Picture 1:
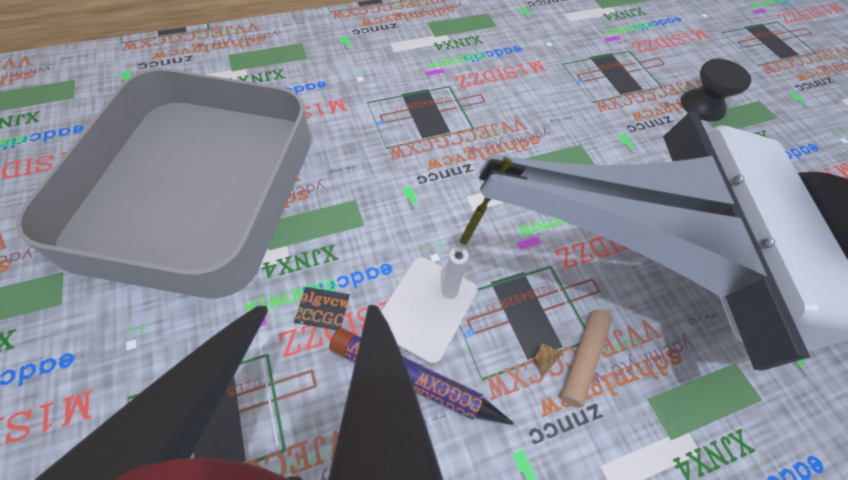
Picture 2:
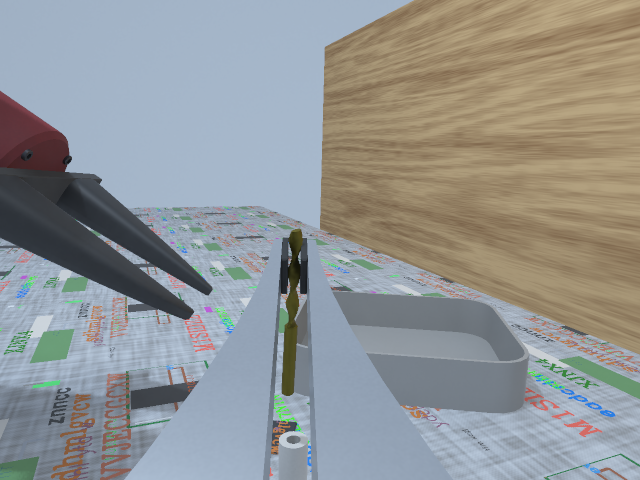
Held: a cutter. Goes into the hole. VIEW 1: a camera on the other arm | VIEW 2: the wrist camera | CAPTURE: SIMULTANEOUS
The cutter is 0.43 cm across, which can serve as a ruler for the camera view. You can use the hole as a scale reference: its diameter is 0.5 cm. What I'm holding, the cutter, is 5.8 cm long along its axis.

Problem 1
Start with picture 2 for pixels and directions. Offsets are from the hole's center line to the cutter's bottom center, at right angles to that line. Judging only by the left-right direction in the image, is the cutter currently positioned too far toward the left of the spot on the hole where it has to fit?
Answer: Yes
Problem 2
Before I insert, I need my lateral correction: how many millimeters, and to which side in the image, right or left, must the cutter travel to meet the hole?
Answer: 2.3 mm, right
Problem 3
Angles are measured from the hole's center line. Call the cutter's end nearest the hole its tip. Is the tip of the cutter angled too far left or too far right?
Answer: Too far left
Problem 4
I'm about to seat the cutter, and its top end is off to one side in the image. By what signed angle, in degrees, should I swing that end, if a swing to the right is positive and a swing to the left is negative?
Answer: -2°
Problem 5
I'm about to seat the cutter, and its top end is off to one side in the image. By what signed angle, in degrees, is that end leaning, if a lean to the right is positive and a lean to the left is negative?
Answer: 2°
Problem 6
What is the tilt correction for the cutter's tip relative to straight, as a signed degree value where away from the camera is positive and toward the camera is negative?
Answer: -9°
